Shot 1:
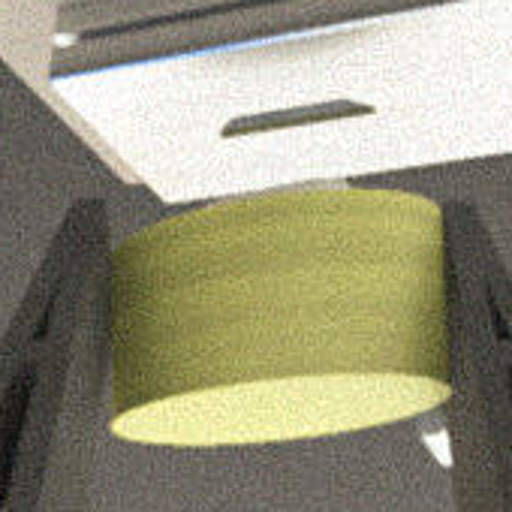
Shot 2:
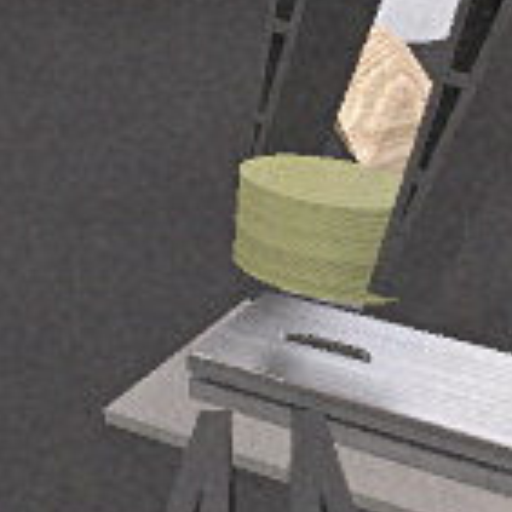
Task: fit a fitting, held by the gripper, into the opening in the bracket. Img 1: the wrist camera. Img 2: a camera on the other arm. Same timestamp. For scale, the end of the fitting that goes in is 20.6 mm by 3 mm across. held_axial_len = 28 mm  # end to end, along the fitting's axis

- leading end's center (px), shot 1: [269, 192]
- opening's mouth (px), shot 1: [292, 117]
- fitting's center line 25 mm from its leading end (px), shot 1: [275, 384]
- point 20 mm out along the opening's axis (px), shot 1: [293, 256]
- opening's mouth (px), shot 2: [329, 345]
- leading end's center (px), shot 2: [322, 297]
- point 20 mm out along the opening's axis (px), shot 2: [332, 266]
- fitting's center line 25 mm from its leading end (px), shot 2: [329, 195]
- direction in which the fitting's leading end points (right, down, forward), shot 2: [-0.04, 0.85, 0.52]
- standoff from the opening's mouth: 11.2 mm
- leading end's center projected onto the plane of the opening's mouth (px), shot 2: [321, 340]
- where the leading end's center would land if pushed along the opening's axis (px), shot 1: [270, 116]

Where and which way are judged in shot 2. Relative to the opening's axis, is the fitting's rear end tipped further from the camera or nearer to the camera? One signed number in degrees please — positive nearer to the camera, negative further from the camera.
2

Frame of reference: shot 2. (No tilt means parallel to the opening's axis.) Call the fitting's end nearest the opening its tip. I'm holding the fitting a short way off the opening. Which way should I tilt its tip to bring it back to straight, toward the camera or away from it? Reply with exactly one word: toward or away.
toward

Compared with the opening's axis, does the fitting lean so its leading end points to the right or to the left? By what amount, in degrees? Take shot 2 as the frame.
left, 1°

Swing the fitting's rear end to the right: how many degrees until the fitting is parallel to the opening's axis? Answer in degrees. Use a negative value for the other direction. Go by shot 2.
-1

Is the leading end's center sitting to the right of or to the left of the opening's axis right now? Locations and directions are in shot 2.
left

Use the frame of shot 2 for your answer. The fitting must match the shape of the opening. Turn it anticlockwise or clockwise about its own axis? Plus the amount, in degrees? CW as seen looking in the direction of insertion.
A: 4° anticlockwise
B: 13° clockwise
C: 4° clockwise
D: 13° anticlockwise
C

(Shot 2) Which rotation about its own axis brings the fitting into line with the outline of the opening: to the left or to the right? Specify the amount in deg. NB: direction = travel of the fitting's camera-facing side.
left, 4°

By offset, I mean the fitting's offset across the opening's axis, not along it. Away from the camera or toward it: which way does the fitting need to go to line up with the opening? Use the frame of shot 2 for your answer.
toward

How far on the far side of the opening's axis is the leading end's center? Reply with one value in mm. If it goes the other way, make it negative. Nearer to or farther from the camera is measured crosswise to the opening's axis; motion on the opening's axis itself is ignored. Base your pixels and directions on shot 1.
-0.3

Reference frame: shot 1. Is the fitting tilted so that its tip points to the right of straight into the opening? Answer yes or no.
no
